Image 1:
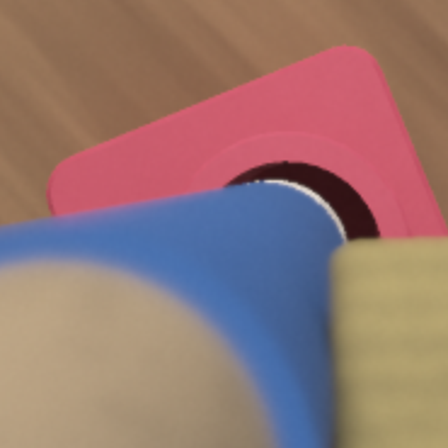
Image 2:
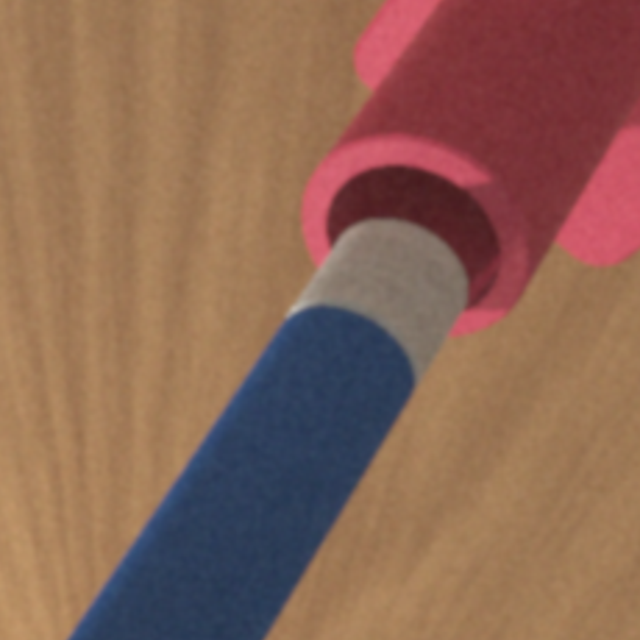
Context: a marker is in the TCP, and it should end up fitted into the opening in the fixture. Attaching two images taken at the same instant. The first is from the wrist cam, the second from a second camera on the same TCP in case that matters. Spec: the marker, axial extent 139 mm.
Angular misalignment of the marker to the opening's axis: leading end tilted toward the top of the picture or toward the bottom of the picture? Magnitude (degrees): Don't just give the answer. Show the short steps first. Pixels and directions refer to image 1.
Leading end at [272, 257]
50 mm back along its center line: [228, 306]
If it were straight, that would be at [233, 304]
The difference has a component of 1.7 px toward the bottom of the picture
At about 15.73 px/mm, that's 1.7 / 15.73 = 0.1 mm
Its rear end leans asin(0.1 / 50) = 0° that way
Final answer: 0 degrees
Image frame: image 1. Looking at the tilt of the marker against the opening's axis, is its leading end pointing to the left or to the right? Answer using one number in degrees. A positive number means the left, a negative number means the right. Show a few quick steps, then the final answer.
Leading end at [272, 257]
50 mm back along its center line: [228, 306]
If it were straight, that would be at [233, 304]
The difference has a component of 5.2 px to the left
At about 15.25 px/mm, that's 5.2 / 15.25 = 0.3 mm
Its rear end leans asin(0.3 / 50) = 0° that way
Final answer: 0
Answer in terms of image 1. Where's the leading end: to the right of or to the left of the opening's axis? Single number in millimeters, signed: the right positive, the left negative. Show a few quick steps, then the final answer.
Leading end at [272, 257], opening at [287, 259]
Gap along the axis ≈ 2.9 mm
Pushed straight in, it lands at [274, 255]
Its miss has a component of 12.8 px to the left
Scale that way ≈ 9.84 px/mm
Offset = 12.8 / 9.84 = 1.3 mm
Final answer: -1.3
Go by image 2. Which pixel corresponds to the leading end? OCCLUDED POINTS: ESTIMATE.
[401, 273]
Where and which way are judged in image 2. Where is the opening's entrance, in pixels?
[409, 245]
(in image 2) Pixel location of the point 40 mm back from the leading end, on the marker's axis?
[221, 555]
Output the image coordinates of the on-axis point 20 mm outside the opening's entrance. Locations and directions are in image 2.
[324, 374]
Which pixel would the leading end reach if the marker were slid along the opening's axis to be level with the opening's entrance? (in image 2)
[413, 255]
